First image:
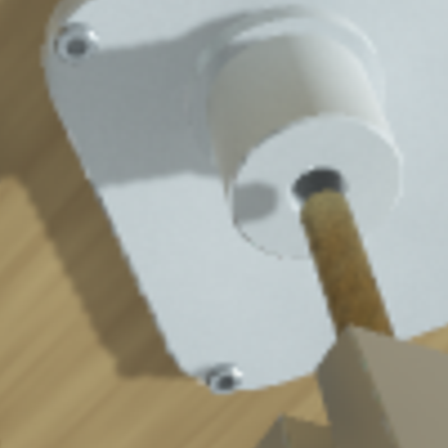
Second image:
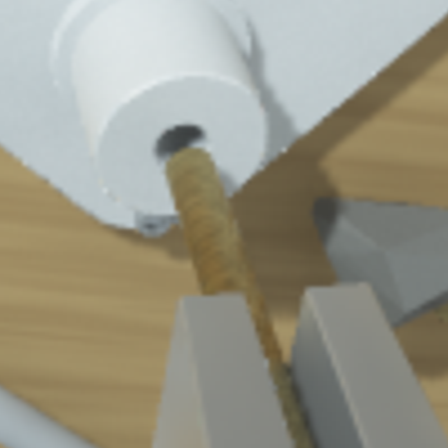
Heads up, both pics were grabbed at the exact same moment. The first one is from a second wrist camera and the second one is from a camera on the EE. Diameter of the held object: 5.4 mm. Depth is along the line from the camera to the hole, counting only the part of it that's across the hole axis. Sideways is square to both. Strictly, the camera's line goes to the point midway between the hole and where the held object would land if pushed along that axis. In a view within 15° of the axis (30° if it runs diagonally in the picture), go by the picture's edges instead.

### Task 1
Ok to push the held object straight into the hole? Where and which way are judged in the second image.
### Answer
Yes. It's lined up and straight, so guide it straight in.
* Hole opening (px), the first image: [317, 191]
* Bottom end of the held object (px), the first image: [324, 211]
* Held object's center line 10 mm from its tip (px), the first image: [344, 270]
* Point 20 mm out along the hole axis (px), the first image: [357, 311]
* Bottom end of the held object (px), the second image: [189, 167]
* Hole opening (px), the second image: [182, 148]
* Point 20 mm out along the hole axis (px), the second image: [222, 268]
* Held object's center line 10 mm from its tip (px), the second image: [209, 226]
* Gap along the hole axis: 3.6 mm
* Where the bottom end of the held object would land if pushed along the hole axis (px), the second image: [182, 147]
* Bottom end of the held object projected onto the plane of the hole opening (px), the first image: [317, 191]
